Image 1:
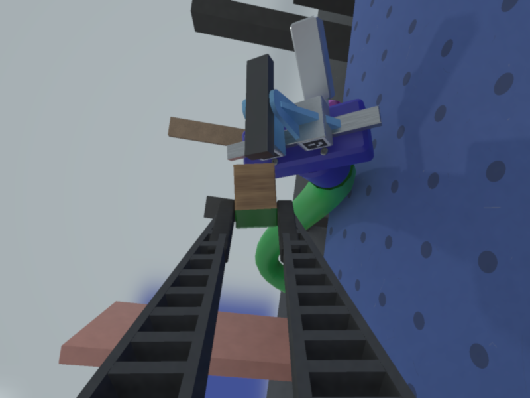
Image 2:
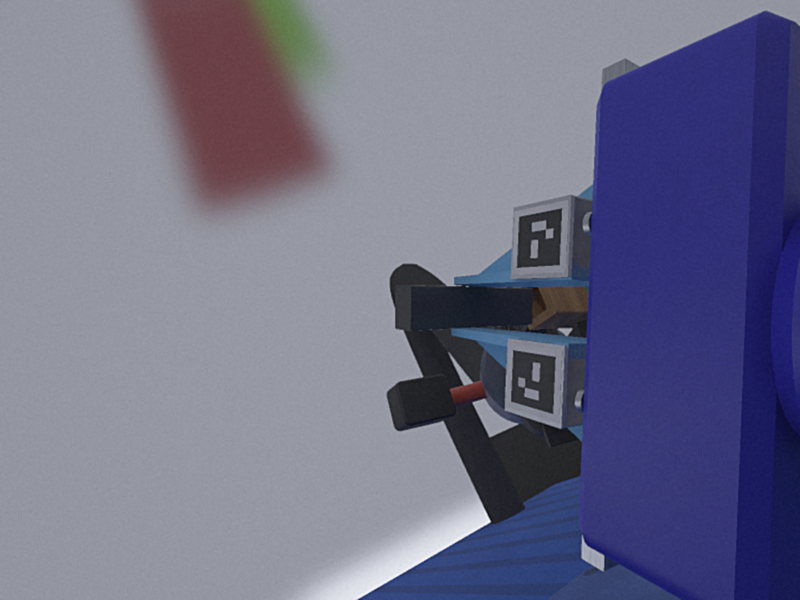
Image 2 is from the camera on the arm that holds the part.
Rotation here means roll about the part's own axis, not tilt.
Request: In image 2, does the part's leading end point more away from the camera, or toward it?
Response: away
